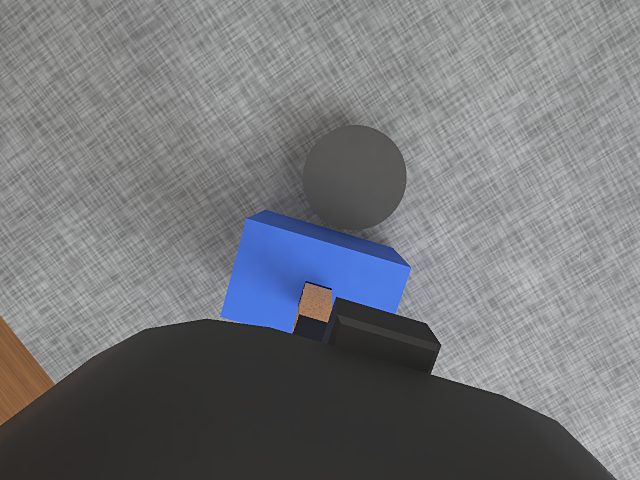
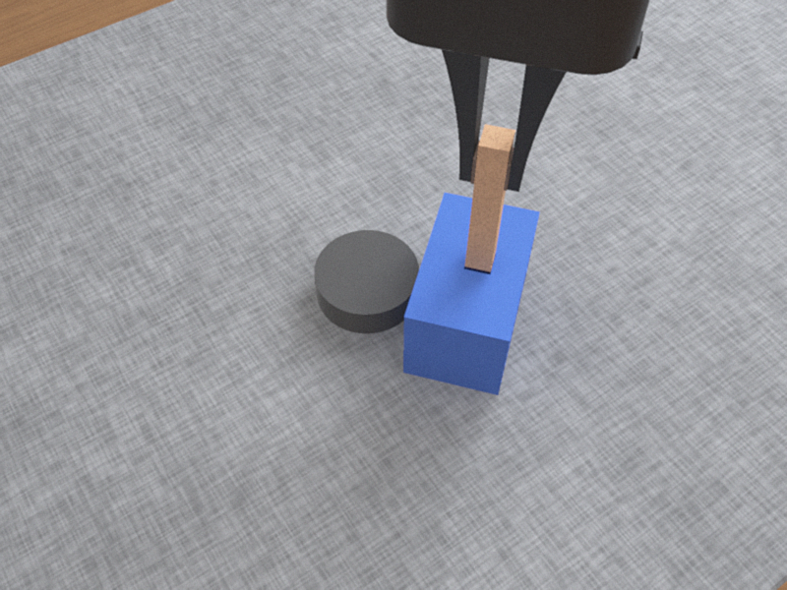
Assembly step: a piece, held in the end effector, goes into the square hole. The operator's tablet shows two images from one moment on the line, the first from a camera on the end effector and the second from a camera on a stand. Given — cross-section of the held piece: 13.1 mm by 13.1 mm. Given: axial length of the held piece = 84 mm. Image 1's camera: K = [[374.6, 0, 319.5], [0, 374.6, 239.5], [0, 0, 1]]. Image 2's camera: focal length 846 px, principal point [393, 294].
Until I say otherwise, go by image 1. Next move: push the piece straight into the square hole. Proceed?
Yes. It's lined up and straight, so push it straight in.
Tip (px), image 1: [314, 298]
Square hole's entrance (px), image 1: [314, 297]
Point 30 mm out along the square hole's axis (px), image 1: [312, 319]
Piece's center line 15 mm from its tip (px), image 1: [313, 309]
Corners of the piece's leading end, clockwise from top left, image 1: [305, 282], [331, 290], [323, 315], [298, 307]
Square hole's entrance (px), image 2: [479, 261]
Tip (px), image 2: [480, 258]
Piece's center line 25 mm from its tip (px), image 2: [484, 227]
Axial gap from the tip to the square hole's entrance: 2.0 mm
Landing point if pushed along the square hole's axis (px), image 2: [480, 261]
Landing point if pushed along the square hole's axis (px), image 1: [314, 297]
